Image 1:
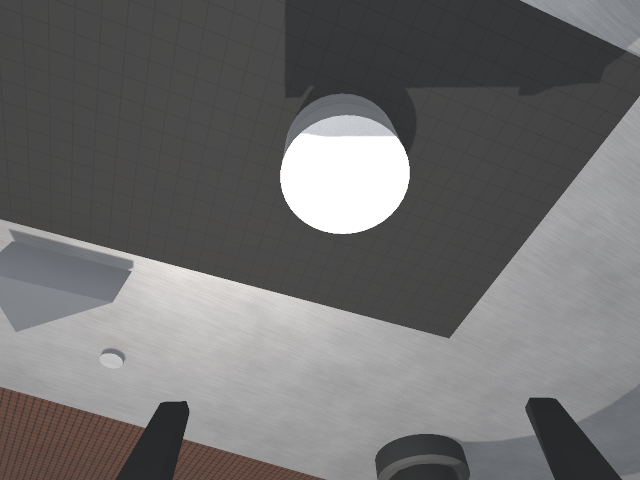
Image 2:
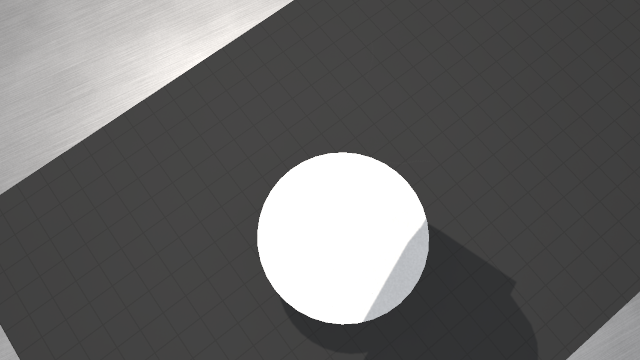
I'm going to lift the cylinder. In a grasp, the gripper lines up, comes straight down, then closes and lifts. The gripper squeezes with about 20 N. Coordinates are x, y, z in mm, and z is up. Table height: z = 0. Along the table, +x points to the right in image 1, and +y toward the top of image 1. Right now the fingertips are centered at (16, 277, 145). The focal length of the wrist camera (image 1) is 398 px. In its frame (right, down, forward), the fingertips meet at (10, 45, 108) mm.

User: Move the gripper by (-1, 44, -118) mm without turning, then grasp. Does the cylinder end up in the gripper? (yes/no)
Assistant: no
